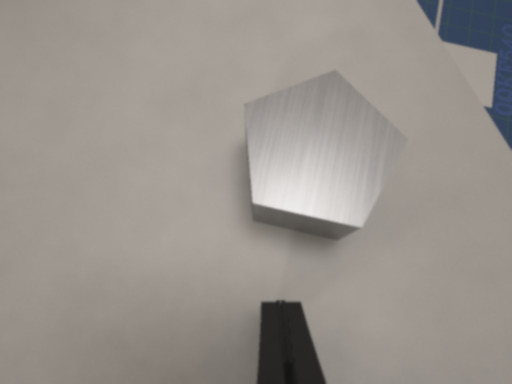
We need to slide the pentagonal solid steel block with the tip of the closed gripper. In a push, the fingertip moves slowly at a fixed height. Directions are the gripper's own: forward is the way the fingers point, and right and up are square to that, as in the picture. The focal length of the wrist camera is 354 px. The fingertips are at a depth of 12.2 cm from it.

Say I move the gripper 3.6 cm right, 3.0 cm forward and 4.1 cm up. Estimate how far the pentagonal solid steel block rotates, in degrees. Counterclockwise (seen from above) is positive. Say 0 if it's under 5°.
45
